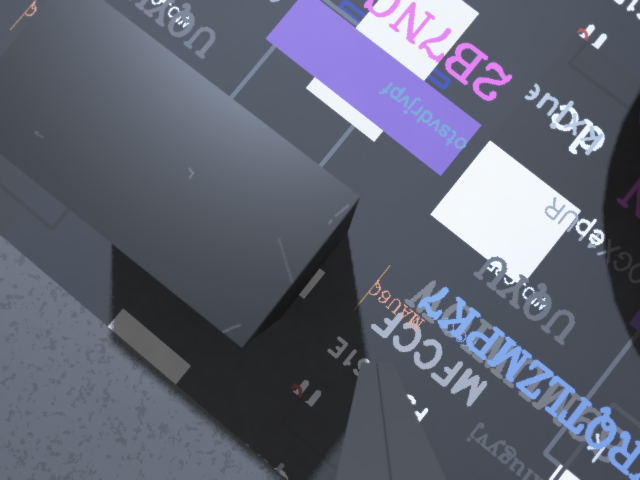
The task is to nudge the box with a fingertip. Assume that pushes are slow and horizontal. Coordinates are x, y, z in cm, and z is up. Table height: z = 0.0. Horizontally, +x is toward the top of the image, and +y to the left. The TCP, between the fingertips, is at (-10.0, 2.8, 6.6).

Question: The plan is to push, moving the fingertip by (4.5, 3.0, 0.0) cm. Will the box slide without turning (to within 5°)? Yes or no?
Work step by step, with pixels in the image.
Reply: The push goes from (374, 387) to (247, 194).
In the image, it goes mostly up.
The center of mass is at (201, 188). Projected to the push's height, it's at (175, 170).
The push's line passes right of the center of mass.
Pushing up, right of the center of mass, turns it counterclockwise.
Answer: No

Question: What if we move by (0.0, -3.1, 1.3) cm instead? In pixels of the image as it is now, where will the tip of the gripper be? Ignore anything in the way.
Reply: (531, 401)

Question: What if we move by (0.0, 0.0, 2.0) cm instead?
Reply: (383, 409)
